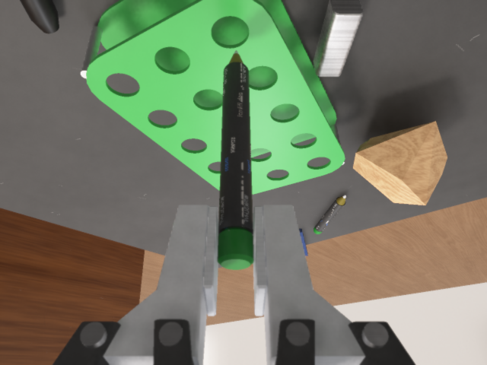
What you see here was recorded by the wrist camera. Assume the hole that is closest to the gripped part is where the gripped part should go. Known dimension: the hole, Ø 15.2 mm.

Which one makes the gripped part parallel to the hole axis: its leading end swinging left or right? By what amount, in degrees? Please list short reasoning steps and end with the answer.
Leading end at (236, 51)
50 mm back along its center line: (236, 147)
If it were straight, that would be at (240, 154)
The difference has a component of 4.1 px left
At about 3.02 px/mm, that's 4.1 / 3.02 = 1.4 mm
Its tail end leans asin(1.4 / 50) = 2° that way, so its leading end points right
Final answer: 2° left

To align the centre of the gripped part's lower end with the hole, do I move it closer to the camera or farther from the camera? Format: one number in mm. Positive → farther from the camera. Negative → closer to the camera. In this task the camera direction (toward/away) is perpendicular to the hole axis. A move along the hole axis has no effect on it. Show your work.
Leading end at (236, 51), hole at (230, 33)
Gap along the axis ≈ 4.6 mm
Pushed straight in, it lands at (235, 43)
Its miss has a component of 10.7 px farther from the camera
Scale that way ≈ 2.06 px/mm
Offset = 10.7 / 2.06 = 5.2 mm
Final answer: -5.2

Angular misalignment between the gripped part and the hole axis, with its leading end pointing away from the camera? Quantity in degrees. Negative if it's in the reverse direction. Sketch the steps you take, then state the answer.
If it were straight, the gripped part would be seen about 41° from end-on
It's seen about 36° from end-on
Its tail end leans 41 - 36 = 5° closer to the camera, so its leading end points farther from the camera
Final answer: 5
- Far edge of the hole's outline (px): (230, 48)
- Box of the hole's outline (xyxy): [211, 16, 249, 48]
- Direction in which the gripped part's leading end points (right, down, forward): [0.00, -0.83, 0.56]
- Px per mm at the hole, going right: 2.5
